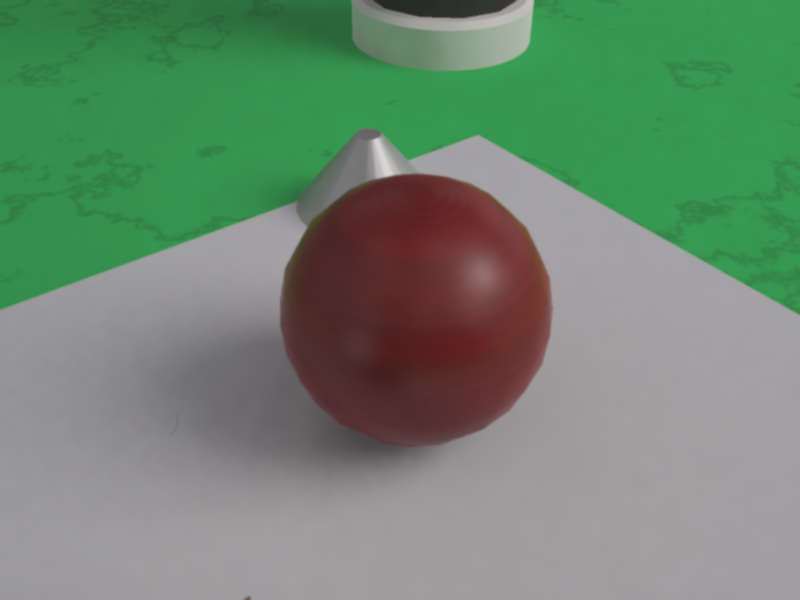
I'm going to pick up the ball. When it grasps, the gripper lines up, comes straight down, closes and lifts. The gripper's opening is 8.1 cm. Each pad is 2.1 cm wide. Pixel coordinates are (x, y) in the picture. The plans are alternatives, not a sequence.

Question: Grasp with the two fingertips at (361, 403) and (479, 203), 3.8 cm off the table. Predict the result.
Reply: It's held firmly, and lifts cleanly.

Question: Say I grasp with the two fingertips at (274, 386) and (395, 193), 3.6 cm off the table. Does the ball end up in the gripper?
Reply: Yes.

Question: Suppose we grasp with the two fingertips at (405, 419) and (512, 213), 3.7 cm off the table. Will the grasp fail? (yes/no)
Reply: no
